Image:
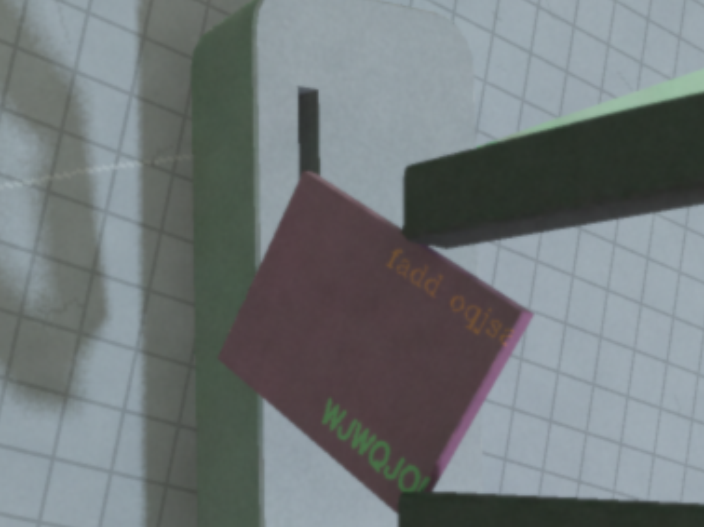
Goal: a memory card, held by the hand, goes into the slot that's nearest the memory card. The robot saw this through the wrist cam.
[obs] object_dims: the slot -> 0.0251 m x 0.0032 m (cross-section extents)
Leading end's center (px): (264, 268)
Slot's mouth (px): (309, 187)
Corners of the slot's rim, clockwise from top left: (297, 85), (318, 89), (322, 288), (300, 286)
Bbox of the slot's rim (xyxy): [297, 85, 322, 288]
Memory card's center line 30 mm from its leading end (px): (453, 410)
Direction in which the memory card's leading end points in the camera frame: [-0.58, -0.55, 0.60]
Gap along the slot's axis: 6.9 mm
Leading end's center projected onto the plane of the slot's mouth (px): (233, 276)

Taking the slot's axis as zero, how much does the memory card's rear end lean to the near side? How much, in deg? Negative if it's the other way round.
-2

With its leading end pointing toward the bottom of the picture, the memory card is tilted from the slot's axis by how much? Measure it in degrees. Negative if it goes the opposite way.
-38

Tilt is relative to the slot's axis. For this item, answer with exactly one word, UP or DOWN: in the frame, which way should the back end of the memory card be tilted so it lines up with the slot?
UP

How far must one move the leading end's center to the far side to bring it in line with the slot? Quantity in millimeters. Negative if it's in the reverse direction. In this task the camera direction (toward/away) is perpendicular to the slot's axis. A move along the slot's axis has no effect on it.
14.5
